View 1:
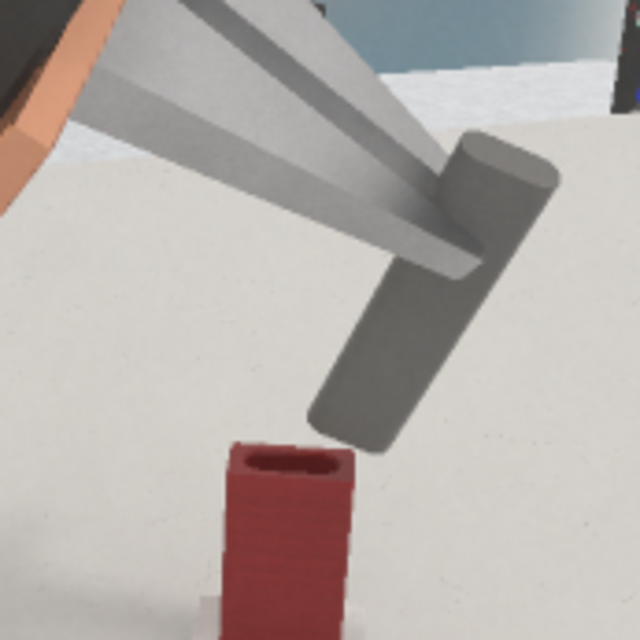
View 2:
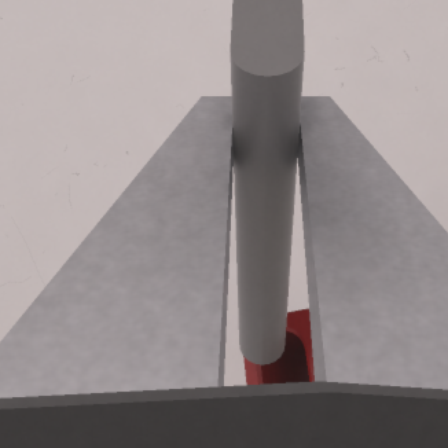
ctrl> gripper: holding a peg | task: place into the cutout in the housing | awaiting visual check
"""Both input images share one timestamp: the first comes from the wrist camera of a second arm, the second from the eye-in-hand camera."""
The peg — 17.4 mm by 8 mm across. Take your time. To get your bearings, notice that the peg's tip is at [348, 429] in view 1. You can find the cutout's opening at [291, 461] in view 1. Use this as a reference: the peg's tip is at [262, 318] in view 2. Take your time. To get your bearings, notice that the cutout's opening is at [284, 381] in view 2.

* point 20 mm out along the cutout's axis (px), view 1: [297, 364]
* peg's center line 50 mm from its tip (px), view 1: [461, 242]
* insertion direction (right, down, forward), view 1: [-0.04, 0.90, 0.43]
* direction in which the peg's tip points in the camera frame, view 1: [-0.32, 0.59, 0.74]
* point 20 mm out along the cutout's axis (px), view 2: [241, 374]
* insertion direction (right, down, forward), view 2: [0.38, 0.32, 0.87]
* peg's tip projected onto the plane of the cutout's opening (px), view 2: [276, 323]
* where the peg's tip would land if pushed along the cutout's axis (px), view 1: [345, 464]
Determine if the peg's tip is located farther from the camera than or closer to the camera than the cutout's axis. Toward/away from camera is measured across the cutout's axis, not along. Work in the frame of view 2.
farther
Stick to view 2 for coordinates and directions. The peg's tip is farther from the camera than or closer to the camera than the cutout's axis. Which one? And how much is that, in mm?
farther, 4.0 mm
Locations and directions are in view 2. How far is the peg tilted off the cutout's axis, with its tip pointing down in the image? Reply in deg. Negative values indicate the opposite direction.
25.5
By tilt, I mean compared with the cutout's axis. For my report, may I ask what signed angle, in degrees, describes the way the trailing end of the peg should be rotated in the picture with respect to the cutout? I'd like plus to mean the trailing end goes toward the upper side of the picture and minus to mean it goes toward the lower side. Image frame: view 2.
-25.5°
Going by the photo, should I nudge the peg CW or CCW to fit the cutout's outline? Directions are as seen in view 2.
Nudge it 4.0° CCW.
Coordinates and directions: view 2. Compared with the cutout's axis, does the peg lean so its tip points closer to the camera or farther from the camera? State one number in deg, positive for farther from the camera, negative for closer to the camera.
16.1
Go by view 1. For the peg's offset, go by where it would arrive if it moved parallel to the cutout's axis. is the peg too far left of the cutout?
no
